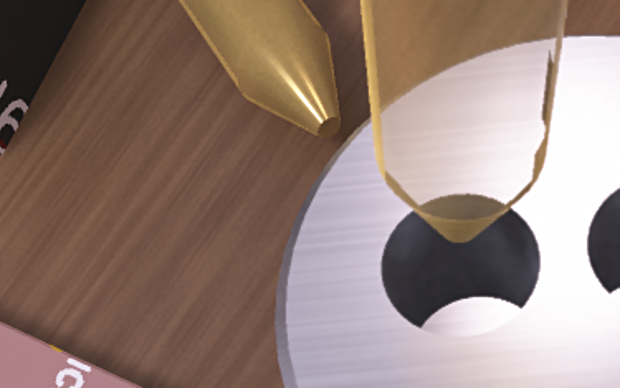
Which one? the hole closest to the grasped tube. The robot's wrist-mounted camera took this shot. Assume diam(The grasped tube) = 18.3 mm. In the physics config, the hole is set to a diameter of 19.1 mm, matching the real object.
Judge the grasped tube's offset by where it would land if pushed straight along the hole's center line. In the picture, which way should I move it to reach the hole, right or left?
left
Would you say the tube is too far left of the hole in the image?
No
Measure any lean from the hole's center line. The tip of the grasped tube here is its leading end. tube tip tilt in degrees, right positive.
-6
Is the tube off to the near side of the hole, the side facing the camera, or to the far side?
far
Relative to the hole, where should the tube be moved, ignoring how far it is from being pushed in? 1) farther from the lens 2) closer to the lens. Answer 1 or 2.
2
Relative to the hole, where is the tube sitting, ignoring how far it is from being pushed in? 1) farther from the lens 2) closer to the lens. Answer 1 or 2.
1
